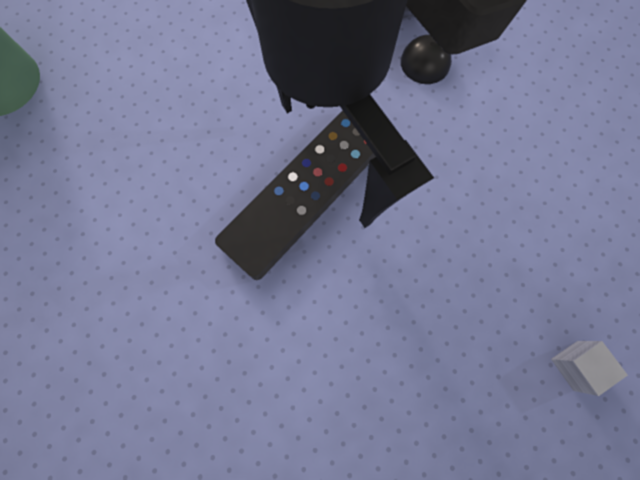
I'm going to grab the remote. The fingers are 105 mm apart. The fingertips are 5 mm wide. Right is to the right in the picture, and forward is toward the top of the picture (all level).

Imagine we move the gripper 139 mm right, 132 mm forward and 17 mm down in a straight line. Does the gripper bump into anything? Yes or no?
Yes
